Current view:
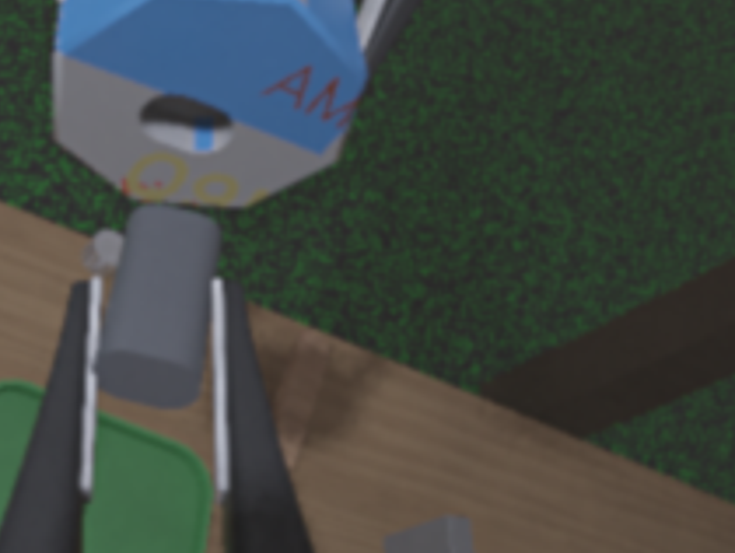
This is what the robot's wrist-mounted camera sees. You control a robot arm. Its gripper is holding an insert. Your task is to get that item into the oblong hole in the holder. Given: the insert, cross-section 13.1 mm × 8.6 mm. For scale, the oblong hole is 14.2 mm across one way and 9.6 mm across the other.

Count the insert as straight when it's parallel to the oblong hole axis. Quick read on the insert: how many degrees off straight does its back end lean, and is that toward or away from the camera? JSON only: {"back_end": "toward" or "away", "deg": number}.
{"back_end": "toward", "deg": 12}
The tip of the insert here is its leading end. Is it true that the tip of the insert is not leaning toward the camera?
Yes
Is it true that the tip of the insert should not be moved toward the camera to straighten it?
No
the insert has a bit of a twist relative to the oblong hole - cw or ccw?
ccw
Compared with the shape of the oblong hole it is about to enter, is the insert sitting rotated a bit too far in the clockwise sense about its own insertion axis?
No
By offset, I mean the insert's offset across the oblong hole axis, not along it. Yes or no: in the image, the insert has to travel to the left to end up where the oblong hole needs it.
No
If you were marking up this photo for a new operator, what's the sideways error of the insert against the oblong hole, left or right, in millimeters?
Left, 1.7 mm
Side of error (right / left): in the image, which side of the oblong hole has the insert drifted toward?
Left
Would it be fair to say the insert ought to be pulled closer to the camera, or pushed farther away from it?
pulled
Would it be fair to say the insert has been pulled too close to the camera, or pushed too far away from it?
pushed
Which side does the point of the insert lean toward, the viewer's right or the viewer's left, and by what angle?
The viewer's right, 7°
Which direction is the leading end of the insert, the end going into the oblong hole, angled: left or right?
right
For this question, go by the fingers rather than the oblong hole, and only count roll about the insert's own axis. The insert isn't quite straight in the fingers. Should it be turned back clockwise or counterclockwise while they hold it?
It should be turned back counterclockwise, 11 degrees.
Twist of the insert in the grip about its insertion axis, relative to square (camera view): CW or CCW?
CW
